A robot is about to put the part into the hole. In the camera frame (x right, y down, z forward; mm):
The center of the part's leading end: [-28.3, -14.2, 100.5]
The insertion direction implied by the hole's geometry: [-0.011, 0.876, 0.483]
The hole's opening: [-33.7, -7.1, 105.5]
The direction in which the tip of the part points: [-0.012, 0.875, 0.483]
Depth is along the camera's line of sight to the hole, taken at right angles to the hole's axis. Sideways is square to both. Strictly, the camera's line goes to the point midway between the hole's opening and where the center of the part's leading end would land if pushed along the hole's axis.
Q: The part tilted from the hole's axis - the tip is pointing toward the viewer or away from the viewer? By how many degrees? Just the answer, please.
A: 0°
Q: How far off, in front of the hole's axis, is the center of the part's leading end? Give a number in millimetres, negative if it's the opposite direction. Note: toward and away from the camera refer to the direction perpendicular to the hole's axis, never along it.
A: 2.5
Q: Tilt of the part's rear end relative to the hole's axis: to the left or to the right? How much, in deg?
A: 0°
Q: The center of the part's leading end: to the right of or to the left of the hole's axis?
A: Right
